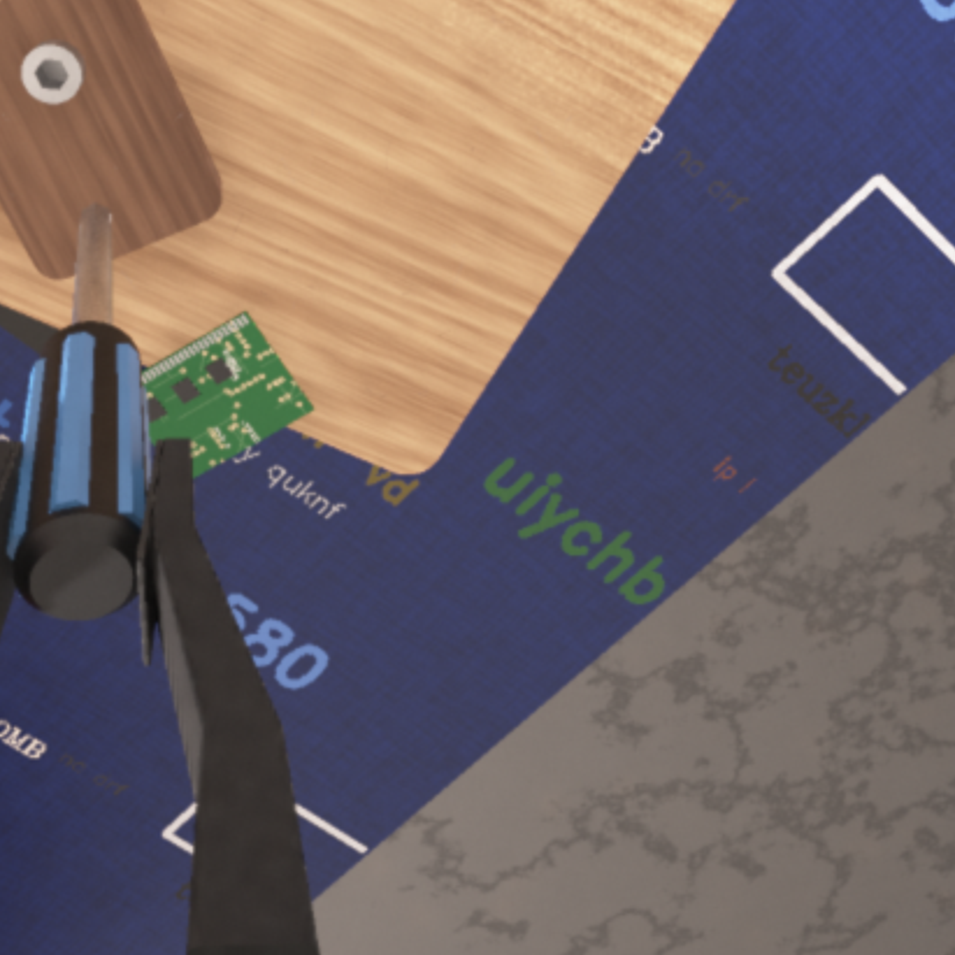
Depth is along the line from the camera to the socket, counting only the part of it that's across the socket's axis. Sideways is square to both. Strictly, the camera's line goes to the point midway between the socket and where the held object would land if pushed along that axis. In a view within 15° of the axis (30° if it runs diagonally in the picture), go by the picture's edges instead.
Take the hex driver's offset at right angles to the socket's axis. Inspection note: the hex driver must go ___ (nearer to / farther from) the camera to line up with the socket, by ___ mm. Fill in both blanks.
Nearer to, 30.1 mm

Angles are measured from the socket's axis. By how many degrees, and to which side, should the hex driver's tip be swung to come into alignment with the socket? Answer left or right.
7 degrees, right

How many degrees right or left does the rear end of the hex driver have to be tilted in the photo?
7° left.

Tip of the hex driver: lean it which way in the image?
Right

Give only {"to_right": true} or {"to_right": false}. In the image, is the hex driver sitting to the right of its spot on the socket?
{"to_right": true}

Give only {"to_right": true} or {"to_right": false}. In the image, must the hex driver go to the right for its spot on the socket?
{"to_right": false}

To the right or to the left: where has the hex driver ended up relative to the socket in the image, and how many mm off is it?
To the right, 30.8 mm

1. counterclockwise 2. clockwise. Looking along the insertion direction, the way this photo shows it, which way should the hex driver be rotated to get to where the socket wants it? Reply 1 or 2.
1

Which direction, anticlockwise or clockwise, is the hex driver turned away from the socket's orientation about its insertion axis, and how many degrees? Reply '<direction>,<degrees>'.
clockwise,22
